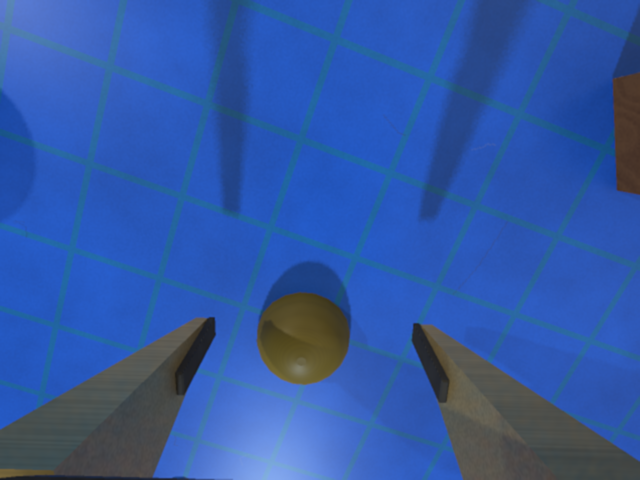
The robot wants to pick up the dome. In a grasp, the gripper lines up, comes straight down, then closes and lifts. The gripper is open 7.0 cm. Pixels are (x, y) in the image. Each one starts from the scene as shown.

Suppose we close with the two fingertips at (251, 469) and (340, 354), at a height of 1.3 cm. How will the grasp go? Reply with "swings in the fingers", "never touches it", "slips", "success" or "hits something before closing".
hits something before closing

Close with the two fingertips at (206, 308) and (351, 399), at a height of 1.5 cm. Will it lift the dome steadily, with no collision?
No

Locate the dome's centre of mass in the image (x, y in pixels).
(302, 344)
